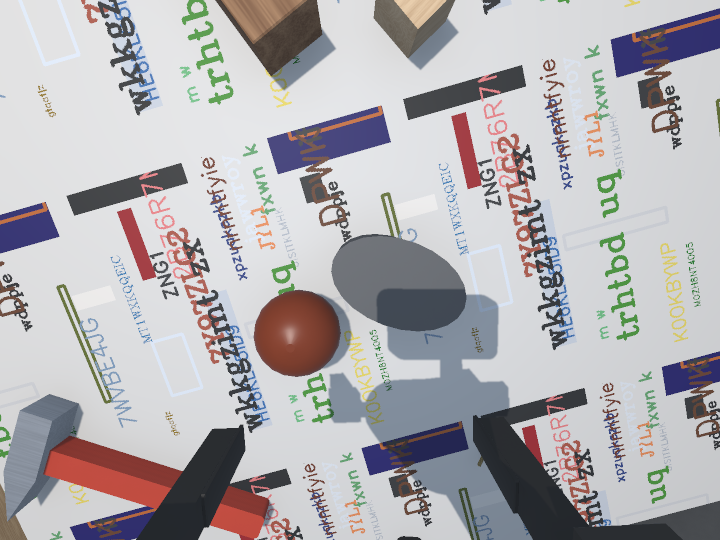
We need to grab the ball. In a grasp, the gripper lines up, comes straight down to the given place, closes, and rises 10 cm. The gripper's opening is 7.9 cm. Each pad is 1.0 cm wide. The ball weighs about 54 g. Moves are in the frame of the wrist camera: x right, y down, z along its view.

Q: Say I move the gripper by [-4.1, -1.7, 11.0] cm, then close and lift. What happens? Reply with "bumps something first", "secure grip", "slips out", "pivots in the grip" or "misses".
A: secure grip
